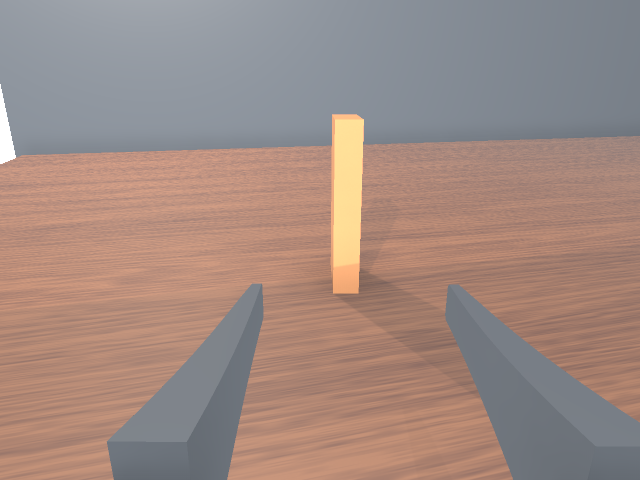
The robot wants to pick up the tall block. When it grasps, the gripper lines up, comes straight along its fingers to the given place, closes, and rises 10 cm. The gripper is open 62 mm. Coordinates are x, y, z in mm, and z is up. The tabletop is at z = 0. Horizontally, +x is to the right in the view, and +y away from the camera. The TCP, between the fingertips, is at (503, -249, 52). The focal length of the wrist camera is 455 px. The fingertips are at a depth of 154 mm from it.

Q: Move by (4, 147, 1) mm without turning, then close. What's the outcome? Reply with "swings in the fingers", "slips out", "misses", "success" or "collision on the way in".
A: success

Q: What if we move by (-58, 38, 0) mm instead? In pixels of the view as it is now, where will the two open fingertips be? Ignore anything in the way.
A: (135, 259) and (283, 259)

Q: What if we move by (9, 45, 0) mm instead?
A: (296, 253) and (439, 254)

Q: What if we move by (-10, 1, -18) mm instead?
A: (237, 342) and (413, 343)

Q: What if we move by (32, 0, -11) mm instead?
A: (355, 329) and (535, 330)

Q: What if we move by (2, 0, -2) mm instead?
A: (270, 304) and (452, 306)

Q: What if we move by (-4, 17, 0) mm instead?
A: (257, 280) and (423, 281)

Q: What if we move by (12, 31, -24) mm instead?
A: (303, 317) and (451, 318)

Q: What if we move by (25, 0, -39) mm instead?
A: (334, 395) and (504, 396)
